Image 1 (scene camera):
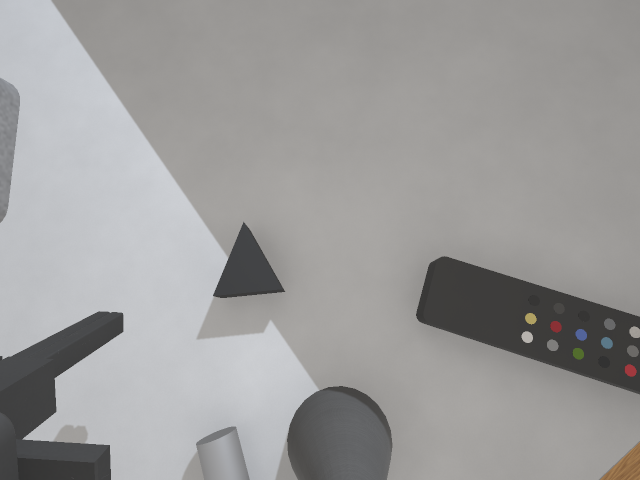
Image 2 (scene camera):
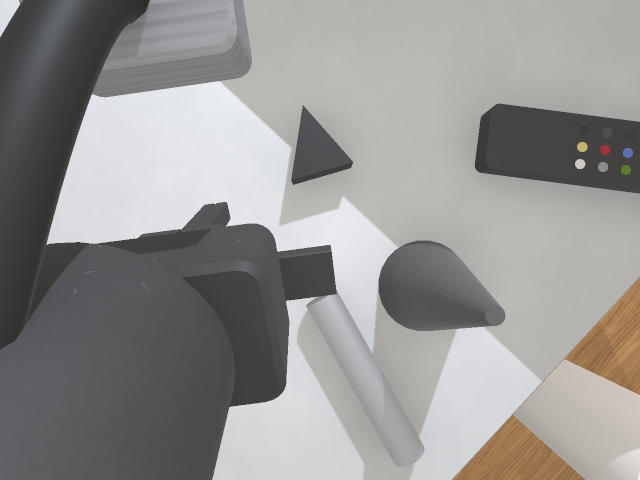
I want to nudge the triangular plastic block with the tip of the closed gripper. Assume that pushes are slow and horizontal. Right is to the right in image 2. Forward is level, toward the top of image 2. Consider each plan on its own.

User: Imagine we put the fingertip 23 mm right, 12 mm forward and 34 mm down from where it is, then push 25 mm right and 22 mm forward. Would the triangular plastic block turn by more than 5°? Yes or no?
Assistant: Yes

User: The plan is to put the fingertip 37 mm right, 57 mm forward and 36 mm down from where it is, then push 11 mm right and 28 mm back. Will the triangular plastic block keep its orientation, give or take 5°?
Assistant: No

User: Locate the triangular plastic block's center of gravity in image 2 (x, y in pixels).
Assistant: (315, 152)
